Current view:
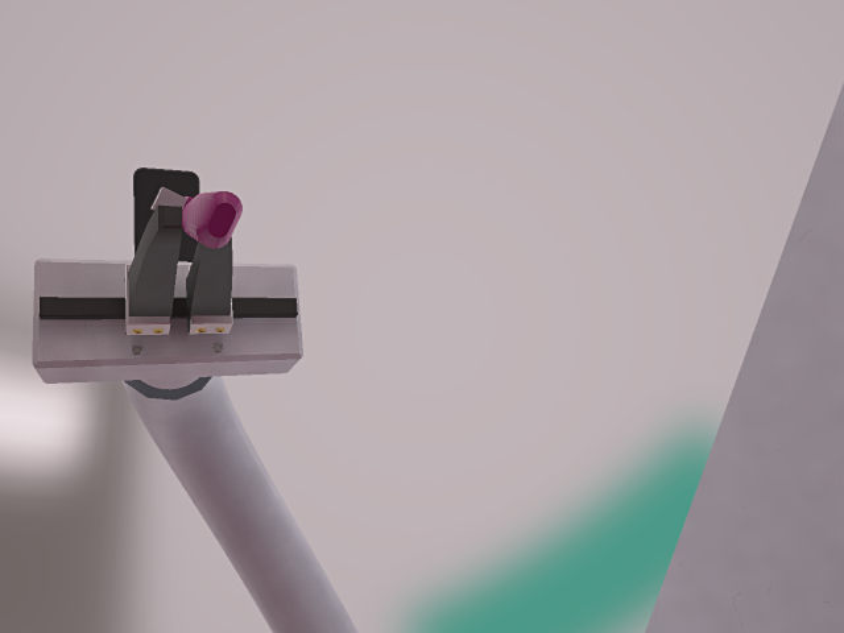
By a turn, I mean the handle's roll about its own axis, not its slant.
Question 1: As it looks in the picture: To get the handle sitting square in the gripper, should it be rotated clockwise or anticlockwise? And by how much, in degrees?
24° anticlockwise
